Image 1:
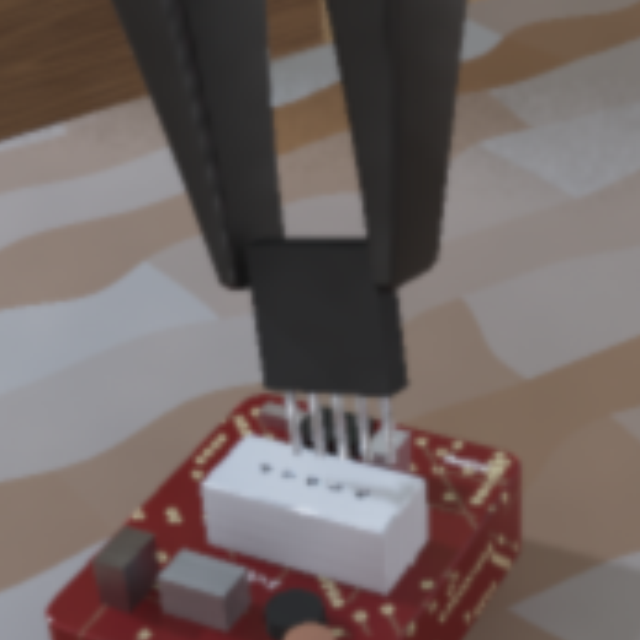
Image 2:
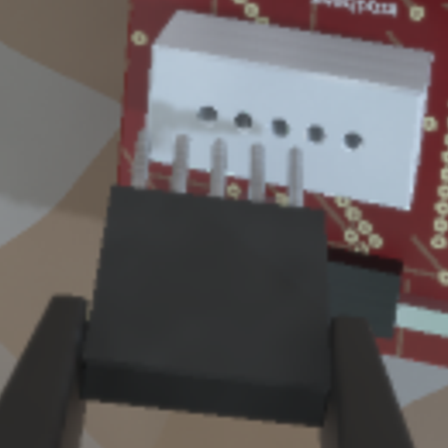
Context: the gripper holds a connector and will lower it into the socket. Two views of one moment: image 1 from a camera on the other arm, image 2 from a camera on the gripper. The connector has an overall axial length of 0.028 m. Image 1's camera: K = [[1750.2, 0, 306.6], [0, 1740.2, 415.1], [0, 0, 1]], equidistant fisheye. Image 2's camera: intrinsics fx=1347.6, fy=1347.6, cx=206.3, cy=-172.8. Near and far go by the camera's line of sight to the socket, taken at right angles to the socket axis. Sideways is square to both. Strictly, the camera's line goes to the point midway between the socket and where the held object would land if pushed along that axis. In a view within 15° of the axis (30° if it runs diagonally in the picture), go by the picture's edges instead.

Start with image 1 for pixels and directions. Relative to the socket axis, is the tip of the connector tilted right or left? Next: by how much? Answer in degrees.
2.8 degrees right
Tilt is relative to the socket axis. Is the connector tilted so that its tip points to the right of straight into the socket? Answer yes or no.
yes
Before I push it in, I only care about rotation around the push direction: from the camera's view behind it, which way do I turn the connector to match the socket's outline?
Counterclockwise
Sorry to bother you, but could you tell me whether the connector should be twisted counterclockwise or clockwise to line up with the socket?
Counterclockwise
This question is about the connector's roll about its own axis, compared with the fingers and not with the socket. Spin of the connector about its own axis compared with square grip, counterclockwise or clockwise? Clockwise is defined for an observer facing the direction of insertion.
clockwise
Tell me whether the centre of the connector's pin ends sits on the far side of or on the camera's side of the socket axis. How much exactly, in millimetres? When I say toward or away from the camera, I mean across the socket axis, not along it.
2 mm to the camera's side
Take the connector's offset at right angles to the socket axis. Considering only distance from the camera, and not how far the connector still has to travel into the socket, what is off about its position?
It is too close to the camera
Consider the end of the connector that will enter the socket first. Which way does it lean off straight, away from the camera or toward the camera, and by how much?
Toward the camera, 17.6°
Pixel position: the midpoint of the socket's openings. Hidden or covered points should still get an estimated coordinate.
(312, 480)
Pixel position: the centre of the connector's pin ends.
(344, 458)
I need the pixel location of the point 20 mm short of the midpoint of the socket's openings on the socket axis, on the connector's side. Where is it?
(301, 348)
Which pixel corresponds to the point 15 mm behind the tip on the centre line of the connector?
(329, 344)
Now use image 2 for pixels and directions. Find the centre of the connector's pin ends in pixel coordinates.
(220, 143)
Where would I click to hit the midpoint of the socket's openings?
(279, 128)
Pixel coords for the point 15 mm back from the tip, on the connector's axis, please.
(212, 264)
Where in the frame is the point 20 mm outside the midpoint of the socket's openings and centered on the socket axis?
(234, 233)
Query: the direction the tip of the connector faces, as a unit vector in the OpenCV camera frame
[0.05, -0.46, 0.89]
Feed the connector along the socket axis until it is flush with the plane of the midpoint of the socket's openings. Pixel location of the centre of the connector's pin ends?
(230, 123)
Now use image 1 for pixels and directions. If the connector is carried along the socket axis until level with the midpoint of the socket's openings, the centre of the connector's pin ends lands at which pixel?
(346, 486)
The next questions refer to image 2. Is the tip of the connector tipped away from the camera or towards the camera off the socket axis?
towards
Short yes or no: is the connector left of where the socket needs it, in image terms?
Yes
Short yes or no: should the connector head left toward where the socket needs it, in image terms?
No
